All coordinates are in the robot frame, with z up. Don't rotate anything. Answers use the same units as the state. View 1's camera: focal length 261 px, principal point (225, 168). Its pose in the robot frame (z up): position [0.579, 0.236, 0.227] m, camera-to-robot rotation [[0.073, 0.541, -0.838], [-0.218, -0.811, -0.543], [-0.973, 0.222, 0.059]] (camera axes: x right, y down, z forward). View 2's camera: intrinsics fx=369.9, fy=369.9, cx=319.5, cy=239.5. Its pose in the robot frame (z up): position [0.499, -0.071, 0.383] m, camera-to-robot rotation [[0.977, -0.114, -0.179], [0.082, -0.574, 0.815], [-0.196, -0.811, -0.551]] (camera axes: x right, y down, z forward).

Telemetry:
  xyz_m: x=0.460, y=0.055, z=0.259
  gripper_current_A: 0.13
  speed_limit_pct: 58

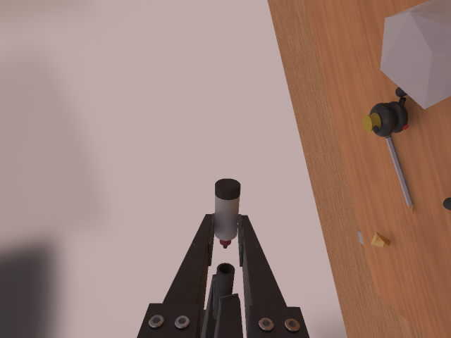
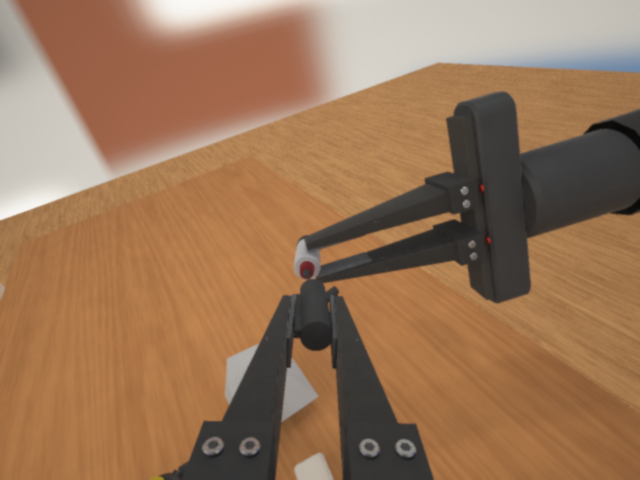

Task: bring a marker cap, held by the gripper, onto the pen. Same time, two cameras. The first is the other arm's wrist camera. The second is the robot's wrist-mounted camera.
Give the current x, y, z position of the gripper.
x=0.460, y=0.055, z=0.259
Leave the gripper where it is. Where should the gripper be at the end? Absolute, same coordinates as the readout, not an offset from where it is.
x=0.460, y=0.055, z=0.259
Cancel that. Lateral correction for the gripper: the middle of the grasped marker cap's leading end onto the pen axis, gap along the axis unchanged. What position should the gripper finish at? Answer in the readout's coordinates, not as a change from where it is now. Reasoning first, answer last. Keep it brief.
Now at x=0.460, y=0.055, z=0.259
Move by x=-0.003, y=0.000, z=0.001
x: 0.460 - 0.003 = 0.457
y: 0.055 + 0.000 = 0.055
z: 0.259 + 0.001 = 0.260
Answer: x=0.457, y=0.055, z=0.260
